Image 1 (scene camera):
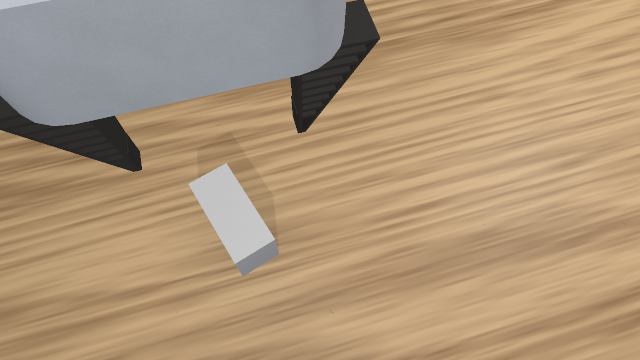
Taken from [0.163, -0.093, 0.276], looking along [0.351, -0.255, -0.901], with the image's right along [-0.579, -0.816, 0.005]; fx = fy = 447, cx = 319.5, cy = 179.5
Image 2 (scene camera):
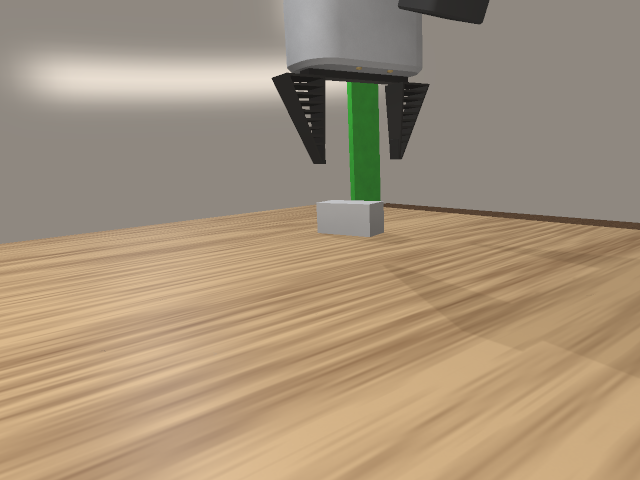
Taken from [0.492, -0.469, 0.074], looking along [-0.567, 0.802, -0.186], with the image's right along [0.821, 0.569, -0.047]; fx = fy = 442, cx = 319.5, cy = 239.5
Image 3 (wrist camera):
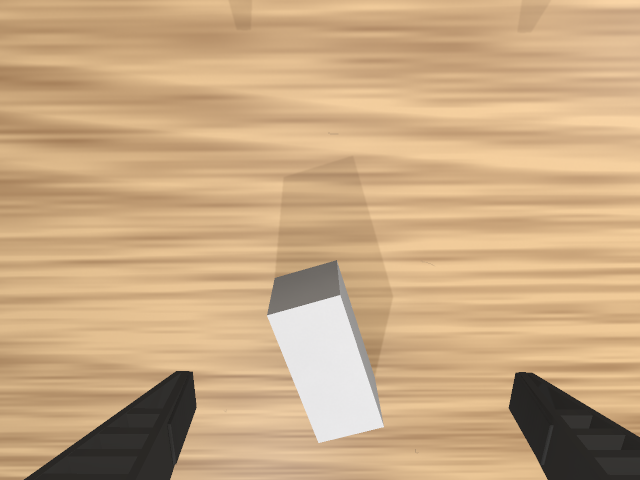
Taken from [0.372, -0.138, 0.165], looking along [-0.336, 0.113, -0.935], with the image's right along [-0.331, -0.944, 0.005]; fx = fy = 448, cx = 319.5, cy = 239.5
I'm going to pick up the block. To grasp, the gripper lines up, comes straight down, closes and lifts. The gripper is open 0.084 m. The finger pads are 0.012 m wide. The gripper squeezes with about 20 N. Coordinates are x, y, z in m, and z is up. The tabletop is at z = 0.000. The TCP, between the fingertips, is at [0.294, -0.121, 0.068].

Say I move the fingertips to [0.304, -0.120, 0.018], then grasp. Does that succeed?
No

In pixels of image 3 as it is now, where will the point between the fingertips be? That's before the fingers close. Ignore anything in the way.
[333, 277]

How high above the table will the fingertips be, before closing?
0.018 m

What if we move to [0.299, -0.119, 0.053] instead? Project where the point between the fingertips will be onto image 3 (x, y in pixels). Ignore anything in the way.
[338, 345]

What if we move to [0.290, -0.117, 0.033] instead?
[338, 334]

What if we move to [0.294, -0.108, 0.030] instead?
[310, 327]

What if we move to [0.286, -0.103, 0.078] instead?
[300, 462]
